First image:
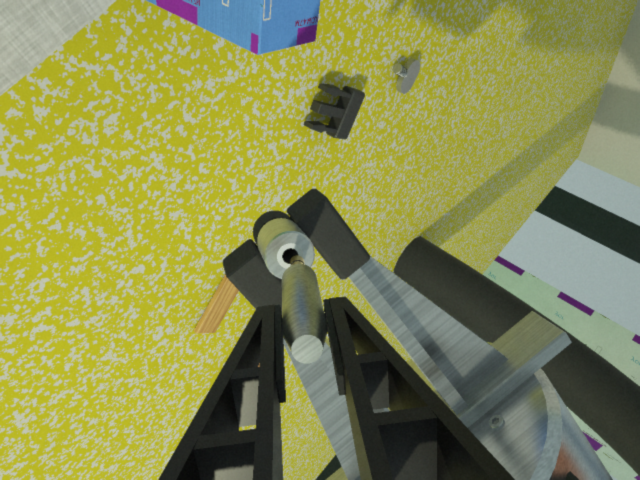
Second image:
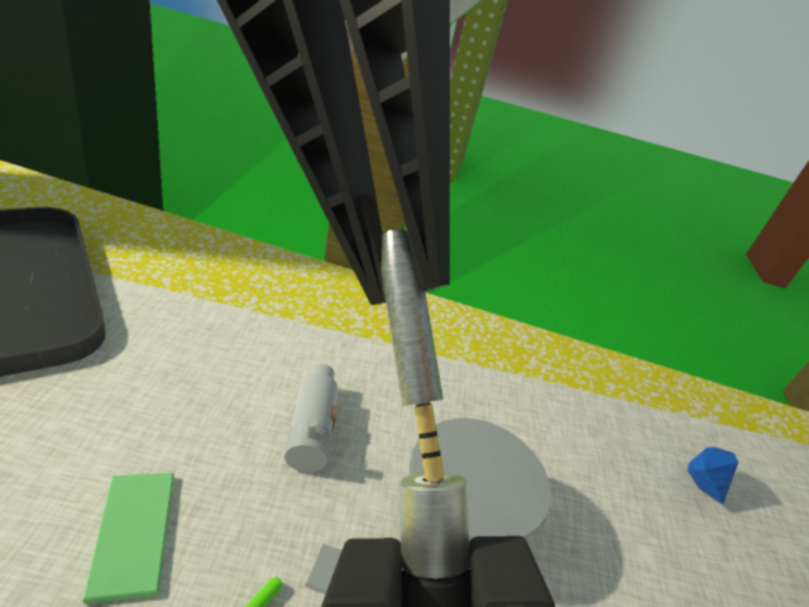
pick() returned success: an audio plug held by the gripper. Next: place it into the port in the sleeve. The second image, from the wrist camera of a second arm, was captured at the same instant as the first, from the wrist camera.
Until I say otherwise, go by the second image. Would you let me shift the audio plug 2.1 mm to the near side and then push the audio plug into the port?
No. That move goes the wrong way. Swing the audio plug's tail end 7.6° right and 5.3° to the near side, pivoting on its leading end. Move the audio plug 2.1 mm to the far side. Then slide it straight in.
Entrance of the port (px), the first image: (290, 256)
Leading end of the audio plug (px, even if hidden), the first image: (297, 261)
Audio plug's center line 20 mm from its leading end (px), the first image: (300, 290)
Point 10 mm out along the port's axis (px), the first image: (298, 268)
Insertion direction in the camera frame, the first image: [-0.24, -0.25, 0.94]
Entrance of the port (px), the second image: (432, 479)
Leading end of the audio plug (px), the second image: (435, 480)
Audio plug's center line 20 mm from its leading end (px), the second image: (417, 371)
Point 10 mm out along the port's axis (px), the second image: (430, 424)
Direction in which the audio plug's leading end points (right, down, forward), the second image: [0.16, 0.97, -0.18]
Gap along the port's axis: 0.3 mm
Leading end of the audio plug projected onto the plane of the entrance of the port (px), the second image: (435, 482)
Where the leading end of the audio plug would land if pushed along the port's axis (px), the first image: (296, 261)
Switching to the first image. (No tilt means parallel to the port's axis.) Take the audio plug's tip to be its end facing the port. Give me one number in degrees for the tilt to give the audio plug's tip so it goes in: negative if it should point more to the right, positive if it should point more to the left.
+9.2°
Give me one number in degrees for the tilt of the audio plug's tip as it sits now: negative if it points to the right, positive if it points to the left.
-9.2°
